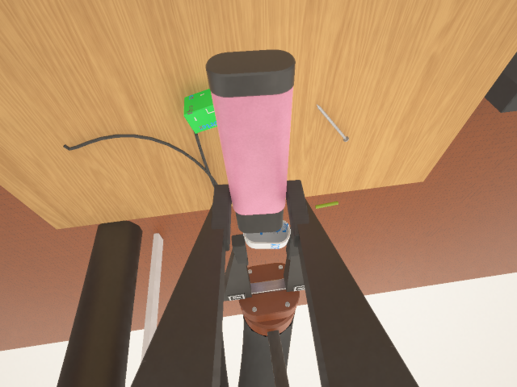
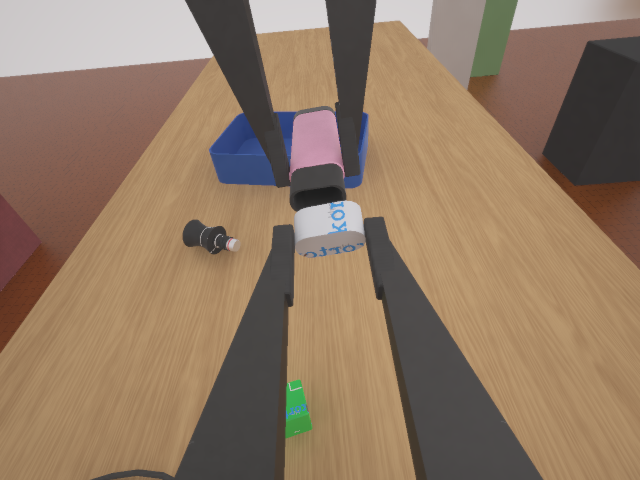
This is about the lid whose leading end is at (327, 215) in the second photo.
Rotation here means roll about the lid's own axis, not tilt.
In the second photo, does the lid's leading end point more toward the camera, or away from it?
away

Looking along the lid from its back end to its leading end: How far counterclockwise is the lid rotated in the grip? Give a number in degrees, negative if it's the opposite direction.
+9

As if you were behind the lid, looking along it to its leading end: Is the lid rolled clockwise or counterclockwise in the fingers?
counterclockwise

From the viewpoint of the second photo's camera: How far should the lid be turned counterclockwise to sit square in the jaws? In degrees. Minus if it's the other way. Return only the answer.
-9
